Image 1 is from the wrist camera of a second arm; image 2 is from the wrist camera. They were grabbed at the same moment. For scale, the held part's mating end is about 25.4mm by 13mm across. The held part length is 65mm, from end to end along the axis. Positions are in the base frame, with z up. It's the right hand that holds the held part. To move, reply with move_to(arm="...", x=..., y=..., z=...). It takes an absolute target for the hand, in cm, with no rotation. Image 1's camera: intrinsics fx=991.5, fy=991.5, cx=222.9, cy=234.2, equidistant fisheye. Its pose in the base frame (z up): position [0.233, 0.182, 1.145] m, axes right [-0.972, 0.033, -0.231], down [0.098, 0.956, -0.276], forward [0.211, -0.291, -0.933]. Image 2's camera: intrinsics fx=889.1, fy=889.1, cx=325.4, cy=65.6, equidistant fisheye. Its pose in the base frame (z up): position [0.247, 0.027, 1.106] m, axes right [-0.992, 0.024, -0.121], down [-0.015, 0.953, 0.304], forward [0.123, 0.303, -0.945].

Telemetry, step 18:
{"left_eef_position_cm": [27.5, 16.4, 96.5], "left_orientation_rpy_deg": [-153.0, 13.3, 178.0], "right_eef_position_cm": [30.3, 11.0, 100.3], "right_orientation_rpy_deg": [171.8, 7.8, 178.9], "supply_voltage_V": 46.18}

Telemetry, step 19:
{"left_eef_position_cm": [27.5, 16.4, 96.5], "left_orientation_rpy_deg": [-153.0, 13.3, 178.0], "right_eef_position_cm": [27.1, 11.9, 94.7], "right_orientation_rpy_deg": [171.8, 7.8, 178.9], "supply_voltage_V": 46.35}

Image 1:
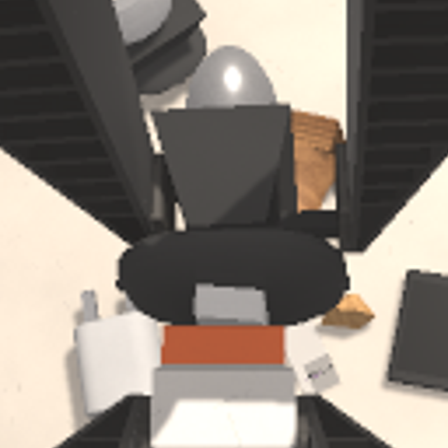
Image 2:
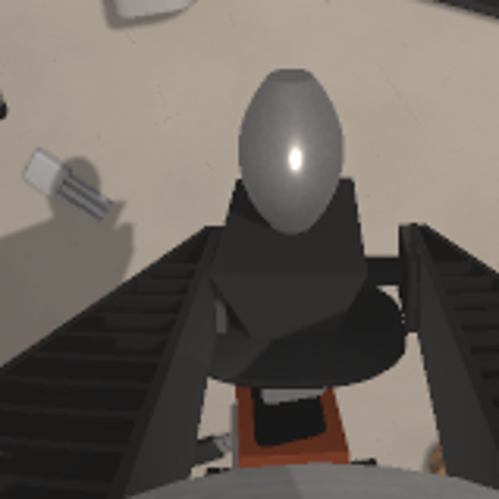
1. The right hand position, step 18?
[30.3, 11.0, 100.3]
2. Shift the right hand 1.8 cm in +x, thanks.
move_to(arm="right", x=28.9, y=11.9, z=94.7)
